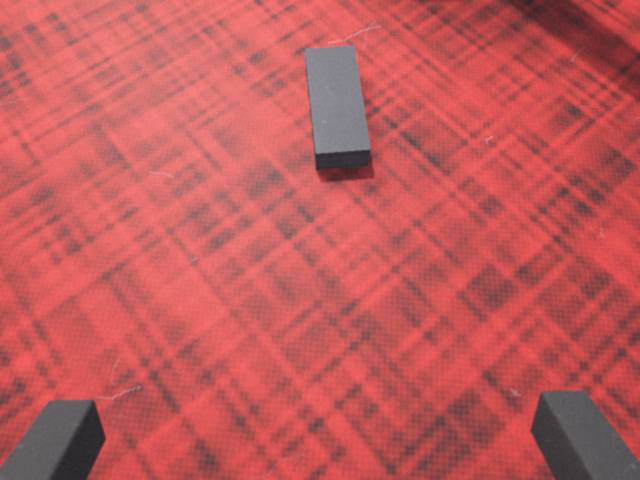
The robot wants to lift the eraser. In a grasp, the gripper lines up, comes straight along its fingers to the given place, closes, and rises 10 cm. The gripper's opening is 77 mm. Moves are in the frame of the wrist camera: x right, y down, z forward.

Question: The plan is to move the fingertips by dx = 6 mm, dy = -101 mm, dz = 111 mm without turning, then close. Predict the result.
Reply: It's held firmly, and lifts cleanly.

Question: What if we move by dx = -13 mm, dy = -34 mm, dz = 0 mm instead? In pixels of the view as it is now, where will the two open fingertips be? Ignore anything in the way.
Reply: [24, 226] and [459, 219]

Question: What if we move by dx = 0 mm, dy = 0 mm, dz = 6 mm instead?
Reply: [116, 407] and [519, 400]
